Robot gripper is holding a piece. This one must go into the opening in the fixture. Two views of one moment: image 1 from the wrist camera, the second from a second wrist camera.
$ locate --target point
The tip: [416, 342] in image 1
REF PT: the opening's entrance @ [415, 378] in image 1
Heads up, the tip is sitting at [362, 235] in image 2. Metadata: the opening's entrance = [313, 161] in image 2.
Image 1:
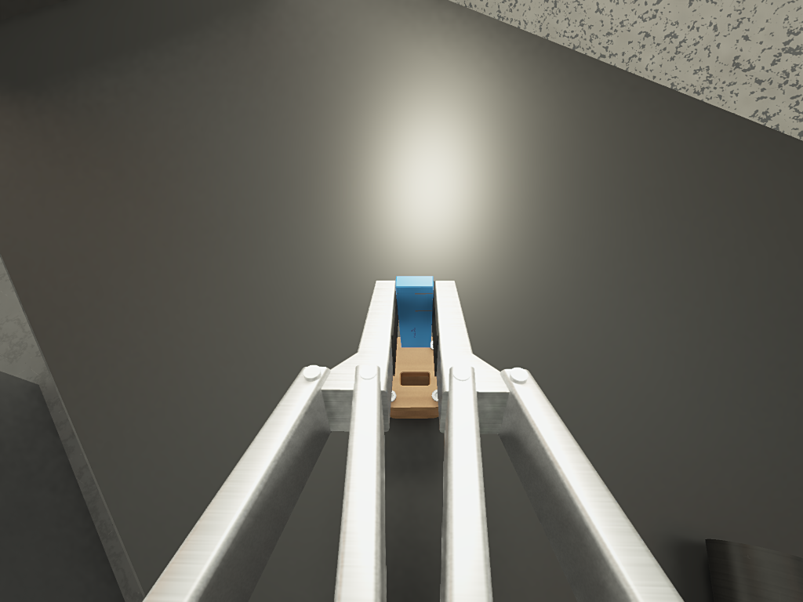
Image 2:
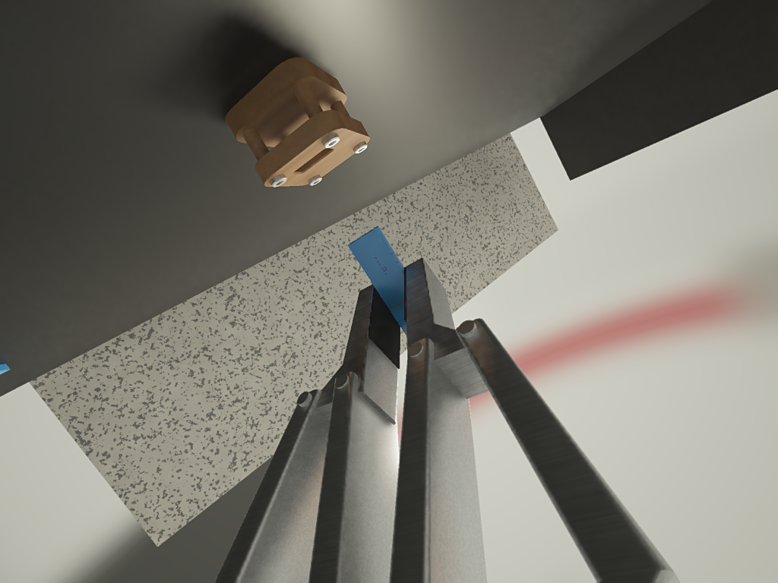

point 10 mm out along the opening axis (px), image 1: [415, 372]
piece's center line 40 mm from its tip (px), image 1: [414, 290]
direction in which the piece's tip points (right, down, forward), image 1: [0.04, 0.58, 0.82]
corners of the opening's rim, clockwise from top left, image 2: [293, 173], [325, 148], [333, 149], [302, 173]
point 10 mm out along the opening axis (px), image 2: [328, 186]
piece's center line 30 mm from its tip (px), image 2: [403, 299]
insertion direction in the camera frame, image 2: [-0.50, -0.86, -0.13]
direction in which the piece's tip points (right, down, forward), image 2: [-0.53, -0.83, -0.19]
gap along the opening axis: 30.7 mm
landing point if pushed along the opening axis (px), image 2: [320, 162]
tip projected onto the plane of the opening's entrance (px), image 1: [415, 367]
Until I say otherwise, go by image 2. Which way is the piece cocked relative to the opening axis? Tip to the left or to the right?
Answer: left
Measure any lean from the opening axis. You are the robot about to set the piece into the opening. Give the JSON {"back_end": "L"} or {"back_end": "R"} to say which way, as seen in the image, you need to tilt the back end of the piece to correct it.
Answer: {"back_end": "L"}
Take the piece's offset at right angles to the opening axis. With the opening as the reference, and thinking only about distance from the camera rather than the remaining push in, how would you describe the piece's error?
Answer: Further from the camera than the target
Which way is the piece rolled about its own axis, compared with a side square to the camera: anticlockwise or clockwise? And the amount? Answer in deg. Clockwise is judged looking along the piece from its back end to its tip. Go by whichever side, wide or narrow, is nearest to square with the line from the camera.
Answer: anticlockwise, 20 degrees
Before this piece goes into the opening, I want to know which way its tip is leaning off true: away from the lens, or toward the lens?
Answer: Toward the lens
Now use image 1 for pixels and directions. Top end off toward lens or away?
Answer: away
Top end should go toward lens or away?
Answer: toward
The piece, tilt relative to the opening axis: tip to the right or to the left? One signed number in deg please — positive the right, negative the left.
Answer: 1
